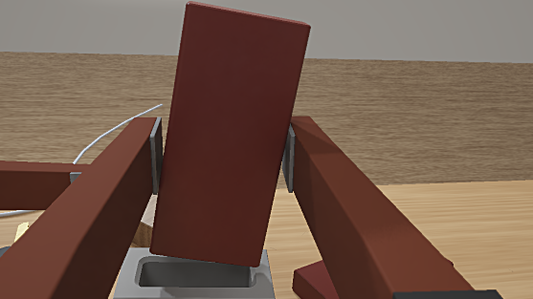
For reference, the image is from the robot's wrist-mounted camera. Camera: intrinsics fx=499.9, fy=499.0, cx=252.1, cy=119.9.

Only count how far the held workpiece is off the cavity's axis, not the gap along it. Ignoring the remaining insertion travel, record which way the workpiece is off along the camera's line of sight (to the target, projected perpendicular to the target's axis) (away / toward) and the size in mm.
Away, 2 mm
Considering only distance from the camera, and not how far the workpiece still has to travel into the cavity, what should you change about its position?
Move it closer to the camera
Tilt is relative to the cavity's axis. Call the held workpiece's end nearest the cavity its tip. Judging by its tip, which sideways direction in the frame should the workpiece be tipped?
Right
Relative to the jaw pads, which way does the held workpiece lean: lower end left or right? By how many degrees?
10° left
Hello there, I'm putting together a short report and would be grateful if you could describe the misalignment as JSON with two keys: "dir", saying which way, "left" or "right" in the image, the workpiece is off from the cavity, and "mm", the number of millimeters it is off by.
{"dir": "right", "mm": 3}
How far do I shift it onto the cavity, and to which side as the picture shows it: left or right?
3 mm to the left
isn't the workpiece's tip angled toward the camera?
yes
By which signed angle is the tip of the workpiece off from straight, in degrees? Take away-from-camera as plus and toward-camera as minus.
-4°
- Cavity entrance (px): (196, 271)
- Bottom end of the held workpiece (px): (205, 251)
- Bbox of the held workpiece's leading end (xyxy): [149, 235, 258, 268]
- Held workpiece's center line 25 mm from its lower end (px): (216, 188)
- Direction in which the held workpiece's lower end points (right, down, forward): [-0.18, 0.95, 0.26]
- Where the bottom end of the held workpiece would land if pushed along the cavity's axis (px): (204, 268)
